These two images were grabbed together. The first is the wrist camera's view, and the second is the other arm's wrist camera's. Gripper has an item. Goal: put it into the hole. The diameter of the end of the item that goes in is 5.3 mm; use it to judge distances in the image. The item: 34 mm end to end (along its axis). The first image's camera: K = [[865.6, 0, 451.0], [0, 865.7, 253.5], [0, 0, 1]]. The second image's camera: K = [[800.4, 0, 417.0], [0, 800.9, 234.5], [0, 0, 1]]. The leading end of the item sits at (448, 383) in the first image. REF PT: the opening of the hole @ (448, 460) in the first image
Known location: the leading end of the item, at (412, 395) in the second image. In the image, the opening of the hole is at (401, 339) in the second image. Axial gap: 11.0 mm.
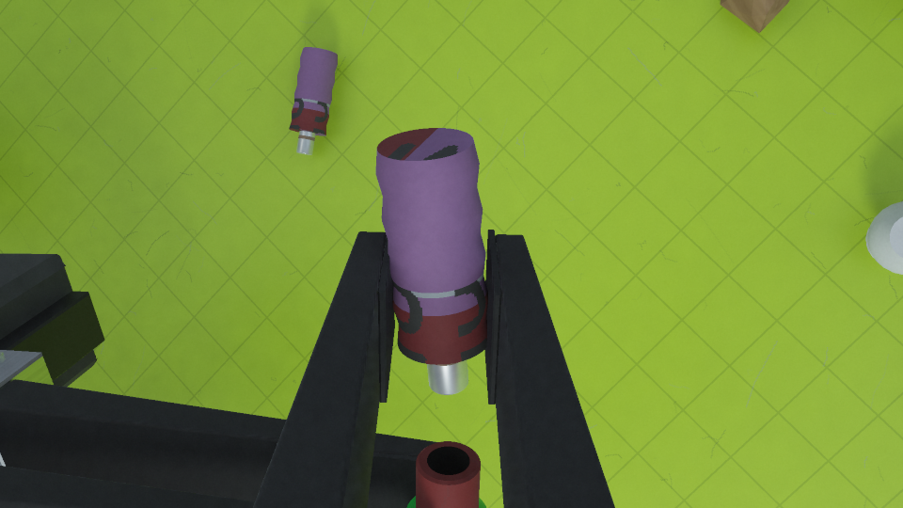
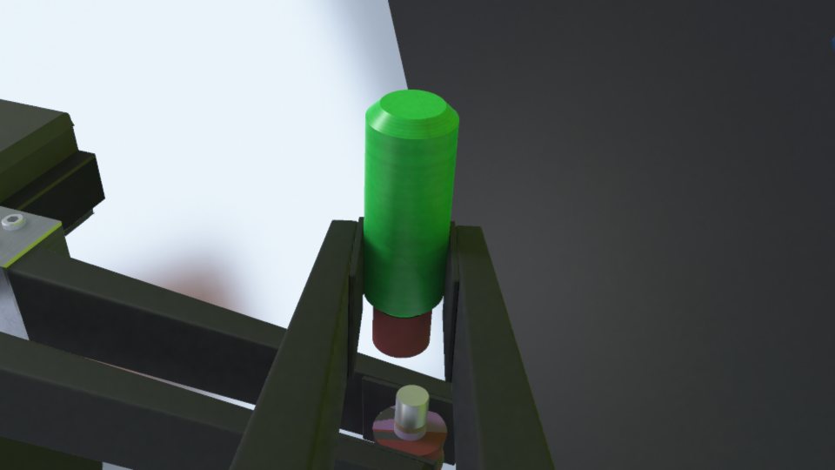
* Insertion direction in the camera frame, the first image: [-0.02, 0.89, 0.46]

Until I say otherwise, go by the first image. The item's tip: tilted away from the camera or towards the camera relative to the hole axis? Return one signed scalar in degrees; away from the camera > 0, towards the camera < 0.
-1

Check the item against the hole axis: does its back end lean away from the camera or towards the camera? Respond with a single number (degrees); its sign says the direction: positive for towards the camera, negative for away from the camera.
-1

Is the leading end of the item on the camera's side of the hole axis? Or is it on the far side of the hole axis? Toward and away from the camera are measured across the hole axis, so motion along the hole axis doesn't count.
Far side
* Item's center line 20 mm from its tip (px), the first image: (435, 249)
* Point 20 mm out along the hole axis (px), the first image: (451, 336)
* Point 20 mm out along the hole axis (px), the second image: (396, 428)
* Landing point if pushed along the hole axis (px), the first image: (447, 448)

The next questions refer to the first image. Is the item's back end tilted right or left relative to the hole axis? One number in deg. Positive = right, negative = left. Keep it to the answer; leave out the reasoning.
-6

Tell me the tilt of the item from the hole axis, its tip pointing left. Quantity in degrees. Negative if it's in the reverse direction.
-6
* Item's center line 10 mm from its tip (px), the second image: (408, 441)
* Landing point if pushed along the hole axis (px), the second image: (416, 344)
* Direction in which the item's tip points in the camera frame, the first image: [0.08, 0.89, 0.44]

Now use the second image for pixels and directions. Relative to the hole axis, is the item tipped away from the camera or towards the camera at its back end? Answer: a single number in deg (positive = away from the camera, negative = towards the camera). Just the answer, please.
-6

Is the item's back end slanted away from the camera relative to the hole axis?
No
